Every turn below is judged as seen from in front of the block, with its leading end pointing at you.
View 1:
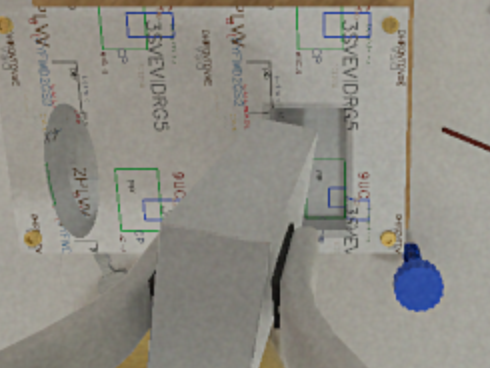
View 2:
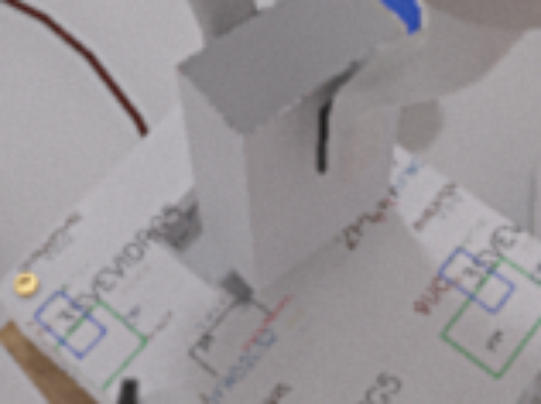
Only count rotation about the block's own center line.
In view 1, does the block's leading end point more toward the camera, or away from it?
away

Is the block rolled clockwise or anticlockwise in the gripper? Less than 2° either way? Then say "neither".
anticlockwise

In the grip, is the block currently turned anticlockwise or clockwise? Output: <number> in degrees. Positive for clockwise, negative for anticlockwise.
-11
